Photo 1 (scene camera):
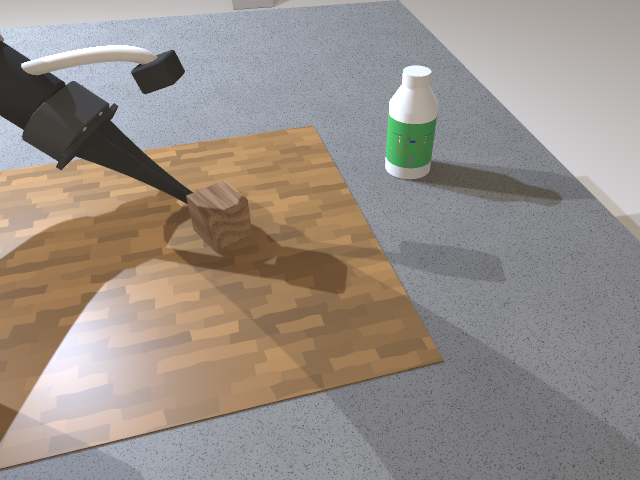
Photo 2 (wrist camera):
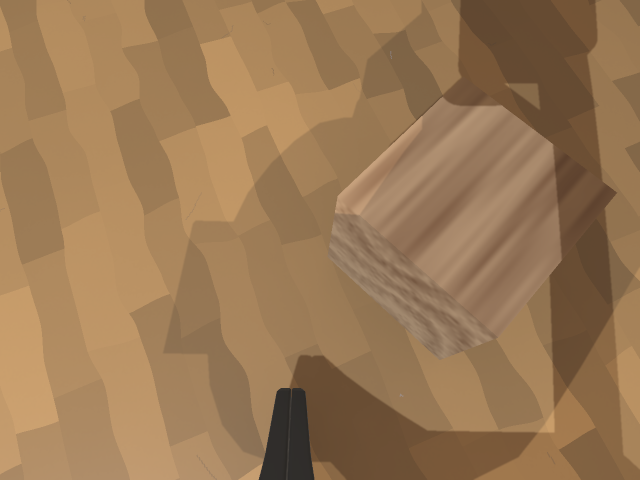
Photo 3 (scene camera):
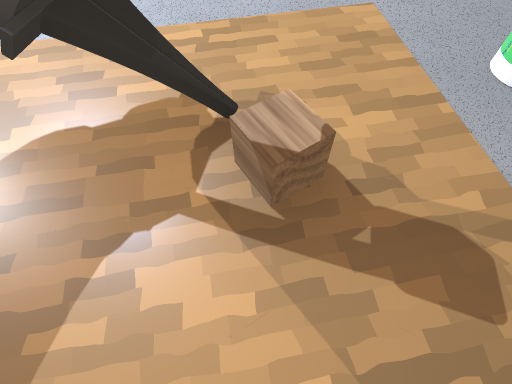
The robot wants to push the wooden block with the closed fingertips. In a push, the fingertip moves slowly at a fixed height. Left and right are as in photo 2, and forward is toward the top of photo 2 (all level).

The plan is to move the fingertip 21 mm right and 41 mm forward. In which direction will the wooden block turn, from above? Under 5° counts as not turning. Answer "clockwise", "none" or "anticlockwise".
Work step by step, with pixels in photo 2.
The push goes from [291, 401] to [364, 253].
In photo 2, it goes mostly up.
The center of mass is at [450, 229]. Projected to the push's height, it's at [435, 248].
The push's line passes left of the center of mass.
Pushing up, left of the center of mass, turns it clockwise.
Answer: clockwise
